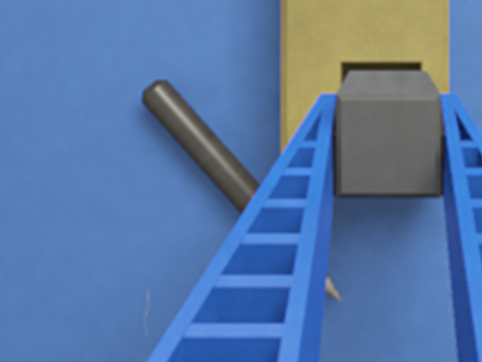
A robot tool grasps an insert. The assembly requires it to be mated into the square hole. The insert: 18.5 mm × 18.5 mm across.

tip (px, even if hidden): (388, 109)
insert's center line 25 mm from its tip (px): (388, 122)
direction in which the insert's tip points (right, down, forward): [0.00, 0.00, 1.00]
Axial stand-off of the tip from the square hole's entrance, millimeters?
Unclear when looking along the axis: about 3 to 27 mm. A look from the side would help.
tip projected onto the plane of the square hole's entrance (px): (388, 103)
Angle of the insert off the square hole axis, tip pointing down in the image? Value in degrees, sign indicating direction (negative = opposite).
0
